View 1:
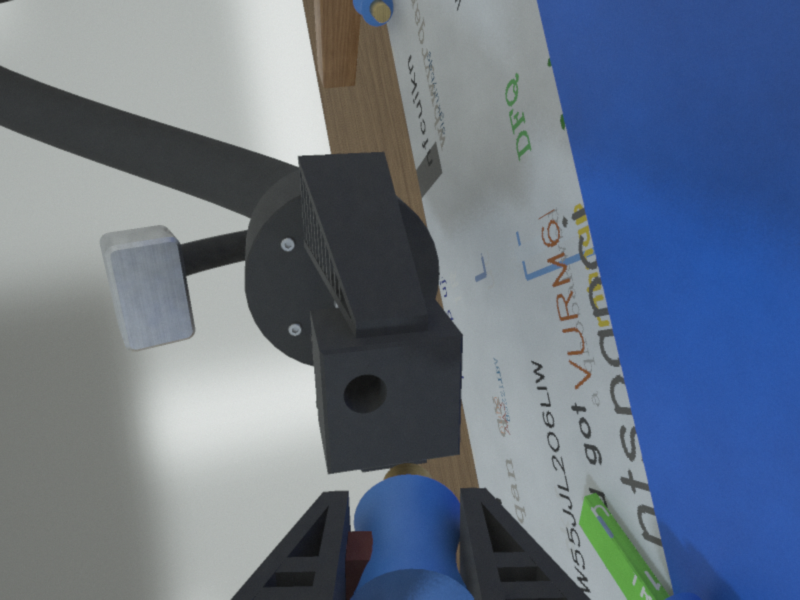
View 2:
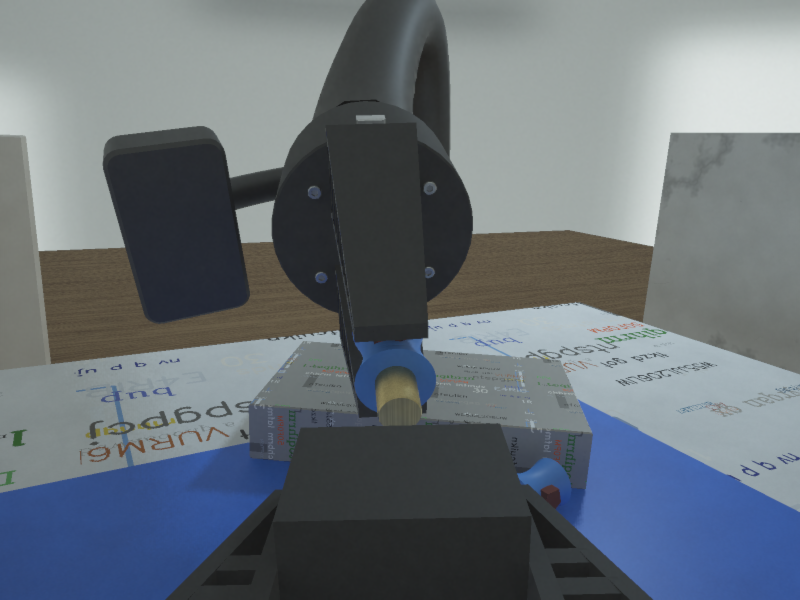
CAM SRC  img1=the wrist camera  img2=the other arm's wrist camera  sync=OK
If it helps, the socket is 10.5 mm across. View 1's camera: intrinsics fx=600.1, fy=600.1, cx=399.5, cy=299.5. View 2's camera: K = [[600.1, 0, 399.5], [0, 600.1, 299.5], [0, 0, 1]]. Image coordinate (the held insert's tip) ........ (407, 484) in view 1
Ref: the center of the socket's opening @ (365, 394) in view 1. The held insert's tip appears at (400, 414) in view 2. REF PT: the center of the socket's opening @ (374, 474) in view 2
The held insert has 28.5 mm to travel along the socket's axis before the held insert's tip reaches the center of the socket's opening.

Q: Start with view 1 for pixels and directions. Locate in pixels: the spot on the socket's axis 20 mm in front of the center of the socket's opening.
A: (381, 441)

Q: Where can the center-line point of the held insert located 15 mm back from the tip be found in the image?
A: (409, 534)

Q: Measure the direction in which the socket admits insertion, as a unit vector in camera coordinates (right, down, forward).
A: [-0.22, -0.35, 0.91]

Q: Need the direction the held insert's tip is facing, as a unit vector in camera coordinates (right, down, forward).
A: [-0.01, -0.29, 0.96]

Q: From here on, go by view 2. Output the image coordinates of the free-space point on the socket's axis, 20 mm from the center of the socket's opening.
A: (377, 419)

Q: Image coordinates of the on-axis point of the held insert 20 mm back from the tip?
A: (392, 363)

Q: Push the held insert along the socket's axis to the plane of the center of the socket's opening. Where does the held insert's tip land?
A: (401, 490)

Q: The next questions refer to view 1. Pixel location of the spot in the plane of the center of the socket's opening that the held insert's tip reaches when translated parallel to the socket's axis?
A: (380, 409)

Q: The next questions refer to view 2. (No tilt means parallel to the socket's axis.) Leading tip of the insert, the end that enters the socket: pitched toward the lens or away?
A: Away

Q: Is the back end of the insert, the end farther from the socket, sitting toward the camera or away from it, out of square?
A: Toward the camera

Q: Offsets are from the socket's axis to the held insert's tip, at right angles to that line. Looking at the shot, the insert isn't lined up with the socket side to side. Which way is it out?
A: Right

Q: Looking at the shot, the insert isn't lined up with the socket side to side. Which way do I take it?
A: Left

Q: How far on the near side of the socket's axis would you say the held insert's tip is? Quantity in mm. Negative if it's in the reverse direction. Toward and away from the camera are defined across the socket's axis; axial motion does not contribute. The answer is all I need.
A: -3.3

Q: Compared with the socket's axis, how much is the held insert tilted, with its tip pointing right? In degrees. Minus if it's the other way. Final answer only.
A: 5

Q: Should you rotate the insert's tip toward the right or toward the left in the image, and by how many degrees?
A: Toward the left, 5°

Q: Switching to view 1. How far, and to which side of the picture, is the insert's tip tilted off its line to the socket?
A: 11° to the right
